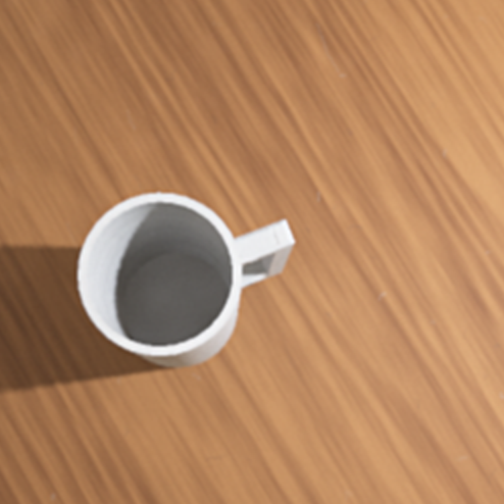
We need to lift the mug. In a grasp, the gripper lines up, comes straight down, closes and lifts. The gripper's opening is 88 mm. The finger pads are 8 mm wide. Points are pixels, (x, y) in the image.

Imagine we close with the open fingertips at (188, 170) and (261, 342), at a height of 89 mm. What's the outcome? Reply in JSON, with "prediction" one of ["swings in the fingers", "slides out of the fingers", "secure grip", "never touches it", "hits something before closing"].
{"prediction": "slides out of the fingers"}
